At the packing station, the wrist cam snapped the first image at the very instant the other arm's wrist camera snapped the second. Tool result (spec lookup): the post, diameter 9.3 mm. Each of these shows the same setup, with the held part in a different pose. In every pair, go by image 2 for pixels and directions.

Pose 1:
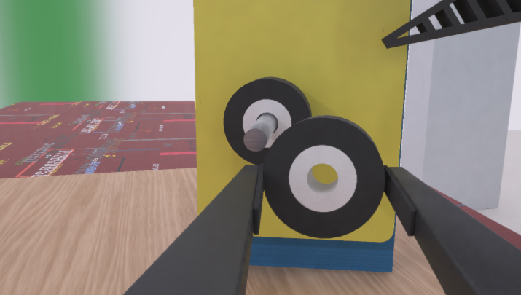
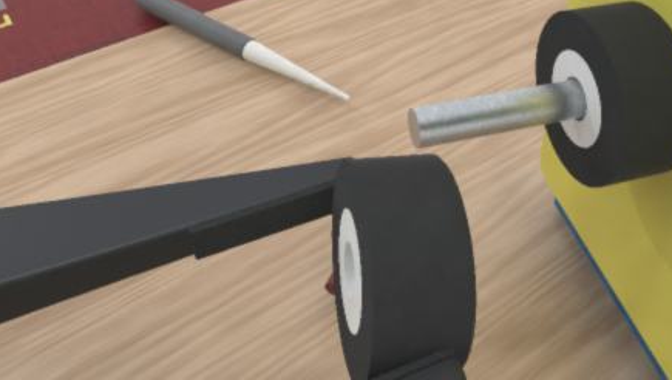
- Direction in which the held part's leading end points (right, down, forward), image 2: [0.96, -0.01, 0.28]

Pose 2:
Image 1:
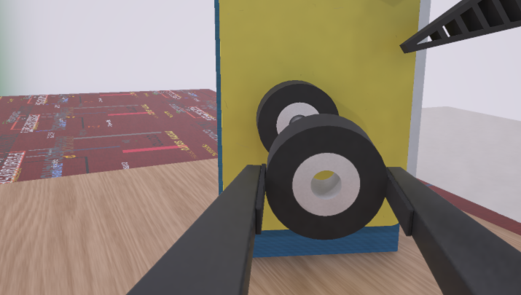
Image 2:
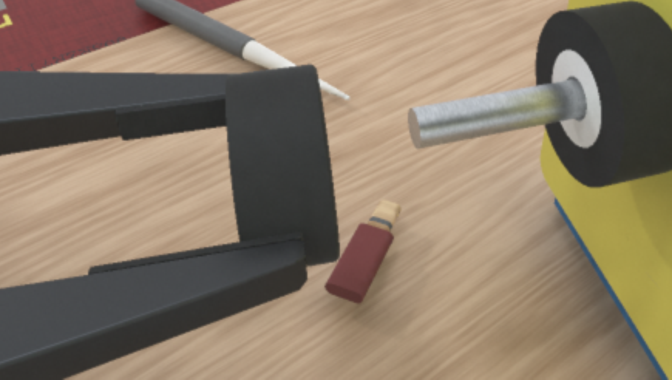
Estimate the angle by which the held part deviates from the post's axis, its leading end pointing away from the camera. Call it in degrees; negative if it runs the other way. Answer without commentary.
-6.6
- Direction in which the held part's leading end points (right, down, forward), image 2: [0.98, -0.12, 0.18]

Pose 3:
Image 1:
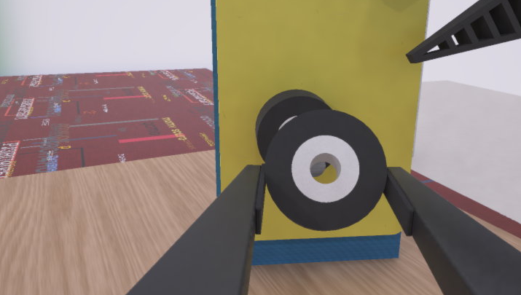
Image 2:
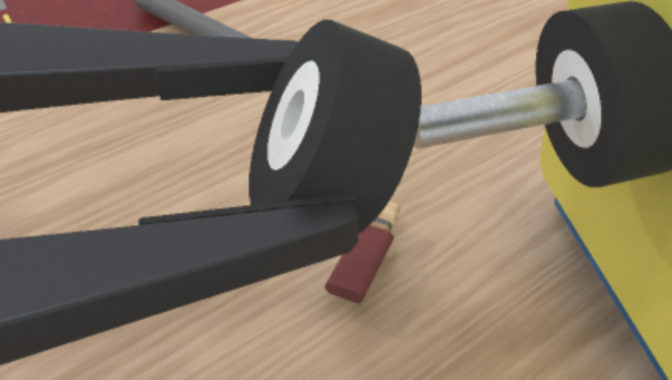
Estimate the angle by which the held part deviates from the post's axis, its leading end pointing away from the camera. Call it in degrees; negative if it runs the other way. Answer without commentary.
15.0
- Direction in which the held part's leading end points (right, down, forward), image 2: [0.84, 0.36, 0.41]

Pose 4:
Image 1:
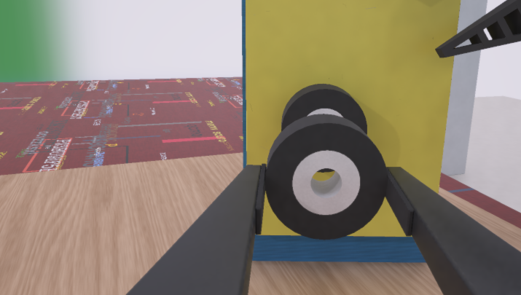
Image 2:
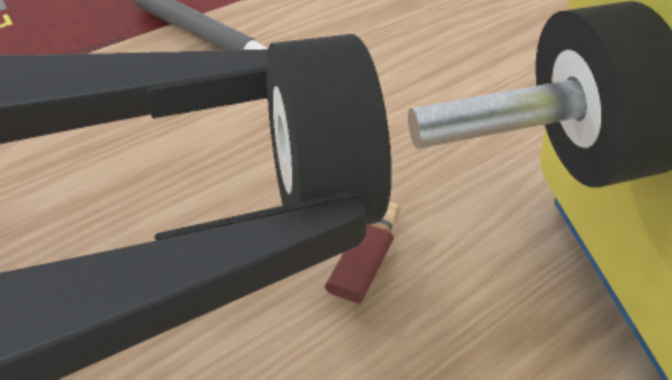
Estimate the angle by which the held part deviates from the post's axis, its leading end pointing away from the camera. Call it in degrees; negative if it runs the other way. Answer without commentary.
1.4
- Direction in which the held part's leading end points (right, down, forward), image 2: [0.94, -0.10, 0.32]

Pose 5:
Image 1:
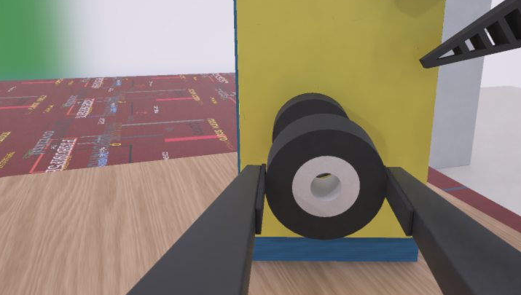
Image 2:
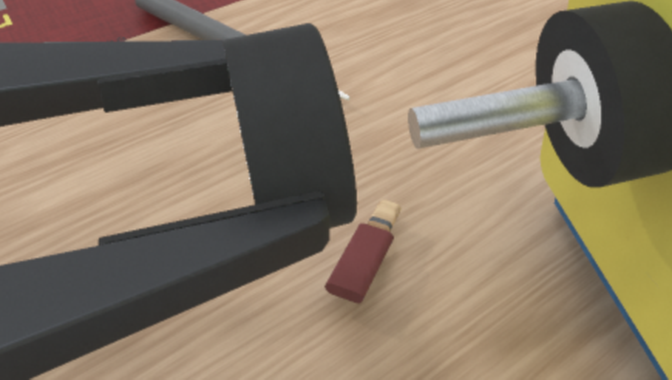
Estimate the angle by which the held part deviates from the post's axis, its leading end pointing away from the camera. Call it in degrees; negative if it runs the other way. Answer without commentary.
-2.6
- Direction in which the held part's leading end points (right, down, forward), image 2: [0.95, -0.19, 0.26]
